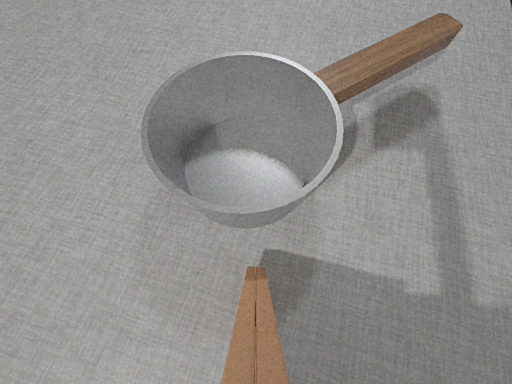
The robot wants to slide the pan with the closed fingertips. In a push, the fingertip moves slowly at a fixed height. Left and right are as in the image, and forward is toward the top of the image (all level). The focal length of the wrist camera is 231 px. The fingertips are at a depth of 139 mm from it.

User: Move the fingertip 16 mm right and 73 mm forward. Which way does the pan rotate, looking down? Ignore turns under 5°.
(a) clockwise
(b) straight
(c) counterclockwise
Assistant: c

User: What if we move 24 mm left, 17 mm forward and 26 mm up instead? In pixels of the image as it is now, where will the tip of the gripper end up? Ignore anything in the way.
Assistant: [209, 236]

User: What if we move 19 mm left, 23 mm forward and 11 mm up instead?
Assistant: [224, 231]

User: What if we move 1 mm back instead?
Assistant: [255, 276]

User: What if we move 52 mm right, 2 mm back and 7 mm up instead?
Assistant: [346, 277]

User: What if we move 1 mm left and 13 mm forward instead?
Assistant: [254, 251]

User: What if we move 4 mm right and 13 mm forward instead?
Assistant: [262, 251]

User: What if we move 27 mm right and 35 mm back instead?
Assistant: [304, 342]
